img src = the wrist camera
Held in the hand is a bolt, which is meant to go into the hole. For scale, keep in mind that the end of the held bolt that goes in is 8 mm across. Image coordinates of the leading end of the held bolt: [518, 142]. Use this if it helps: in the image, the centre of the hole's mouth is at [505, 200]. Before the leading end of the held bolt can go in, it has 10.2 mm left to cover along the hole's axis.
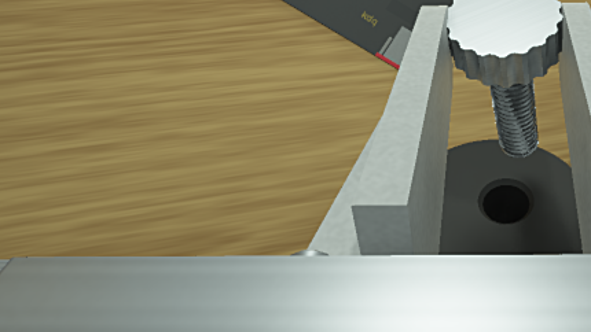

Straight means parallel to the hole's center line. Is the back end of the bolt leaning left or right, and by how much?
Left, 3°
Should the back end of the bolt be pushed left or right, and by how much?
Right, 3°
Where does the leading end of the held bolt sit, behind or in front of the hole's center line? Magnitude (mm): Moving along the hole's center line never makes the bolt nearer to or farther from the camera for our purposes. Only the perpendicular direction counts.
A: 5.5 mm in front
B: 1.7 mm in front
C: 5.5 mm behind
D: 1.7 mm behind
C
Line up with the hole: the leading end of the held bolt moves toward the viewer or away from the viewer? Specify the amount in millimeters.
5.5 mm toward
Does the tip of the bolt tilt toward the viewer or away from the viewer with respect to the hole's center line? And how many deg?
9° away
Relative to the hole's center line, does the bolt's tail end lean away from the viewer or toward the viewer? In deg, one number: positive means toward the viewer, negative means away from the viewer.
+9
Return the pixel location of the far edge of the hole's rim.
[505, 181]
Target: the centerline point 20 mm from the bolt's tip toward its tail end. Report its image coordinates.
[510, 73]
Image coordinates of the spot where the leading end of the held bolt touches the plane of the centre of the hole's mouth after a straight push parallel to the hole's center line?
[520, 178]
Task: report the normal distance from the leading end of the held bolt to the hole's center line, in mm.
6.3
